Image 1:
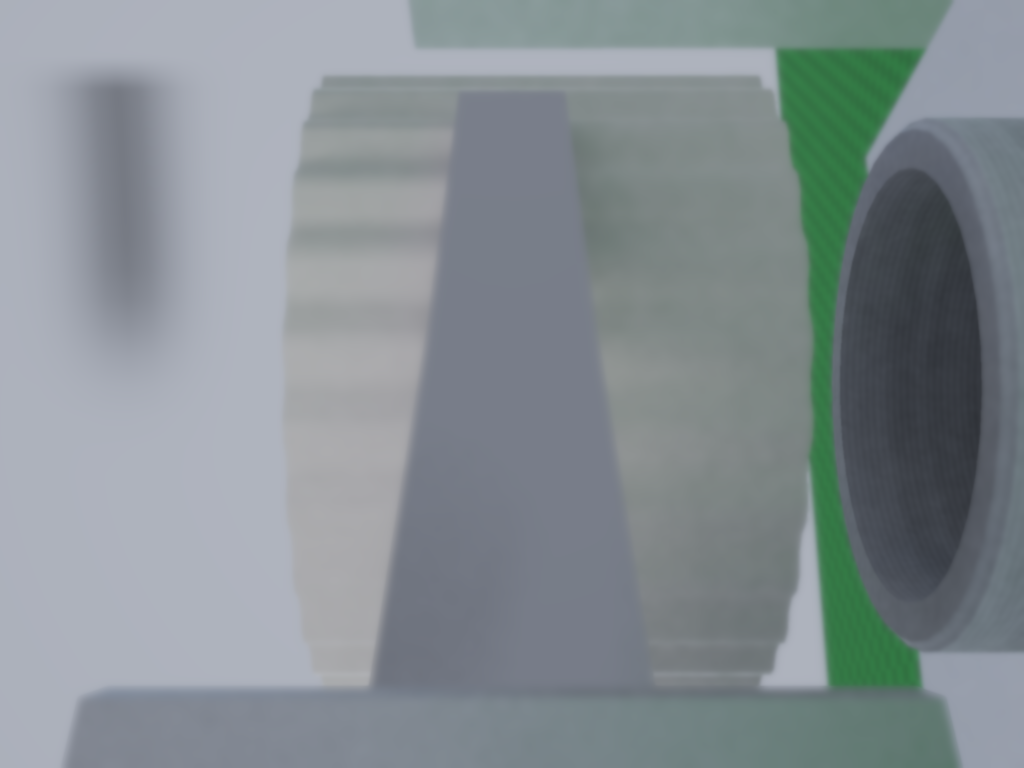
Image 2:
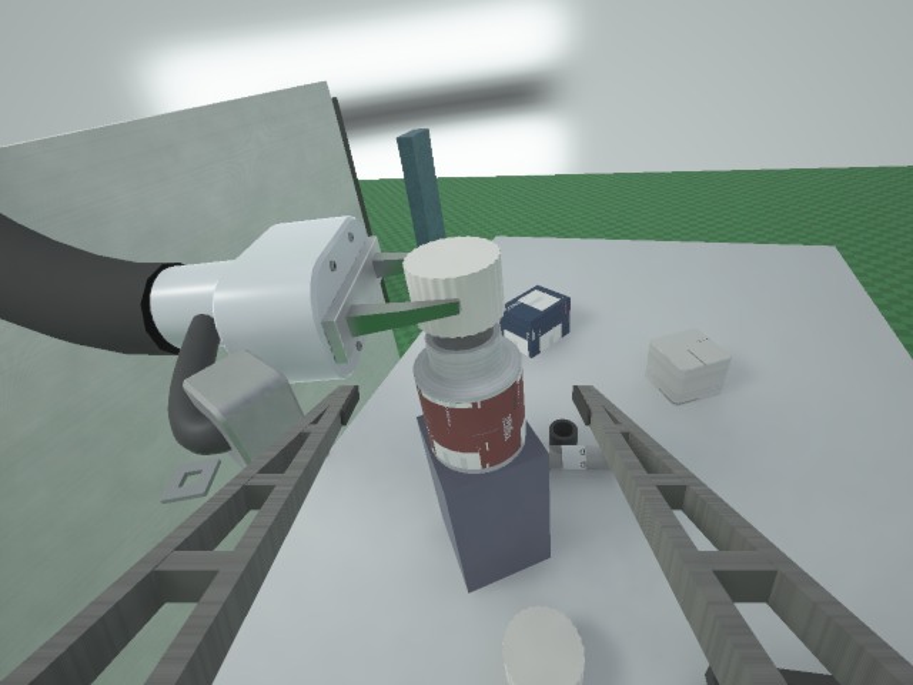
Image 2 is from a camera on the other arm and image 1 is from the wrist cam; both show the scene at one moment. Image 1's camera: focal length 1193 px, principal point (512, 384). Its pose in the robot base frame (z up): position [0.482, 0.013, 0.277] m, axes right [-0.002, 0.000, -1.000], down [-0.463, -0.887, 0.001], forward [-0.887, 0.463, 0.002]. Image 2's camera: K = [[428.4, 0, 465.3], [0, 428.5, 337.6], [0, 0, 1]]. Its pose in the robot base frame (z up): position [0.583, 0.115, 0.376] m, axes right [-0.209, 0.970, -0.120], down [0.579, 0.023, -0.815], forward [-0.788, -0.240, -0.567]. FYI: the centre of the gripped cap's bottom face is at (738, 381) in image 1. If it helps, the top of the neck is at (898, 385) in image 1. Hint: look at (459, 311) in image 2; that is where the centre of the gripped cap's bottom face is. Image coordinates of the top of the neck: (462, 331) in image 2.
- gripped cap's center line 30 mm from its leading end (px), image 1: (363, 381)
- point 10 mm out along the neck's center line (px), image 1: (773, 385)
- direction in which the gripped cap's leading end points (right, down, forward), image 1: [1.00, 0.00, 0.00]
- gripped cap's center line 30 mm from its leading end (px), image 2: (451, 259)
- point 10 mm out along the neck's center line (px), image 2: (460, 316)
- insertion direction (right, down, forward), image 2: [0.12, 0.82, 0.57]
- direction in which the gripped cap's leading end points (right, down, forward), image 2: [0.12, 0.81, 0.57]
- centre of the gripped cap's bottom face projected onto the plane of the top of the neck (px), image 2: (462, 331)
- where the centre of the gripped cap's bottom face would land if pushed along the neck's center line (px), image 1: (897, 381)
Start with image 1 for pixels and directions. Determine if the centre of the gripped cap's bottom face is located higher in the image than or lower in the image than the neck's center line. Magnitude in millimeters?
higher, 0.3 mm
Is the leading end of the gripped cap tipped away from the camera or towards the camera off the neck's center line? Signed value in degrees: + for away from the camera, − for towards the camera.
0
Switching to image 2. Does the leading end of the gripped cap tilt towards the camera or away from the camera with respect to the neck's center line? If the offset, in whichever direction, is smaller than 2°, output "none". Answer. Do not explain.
none
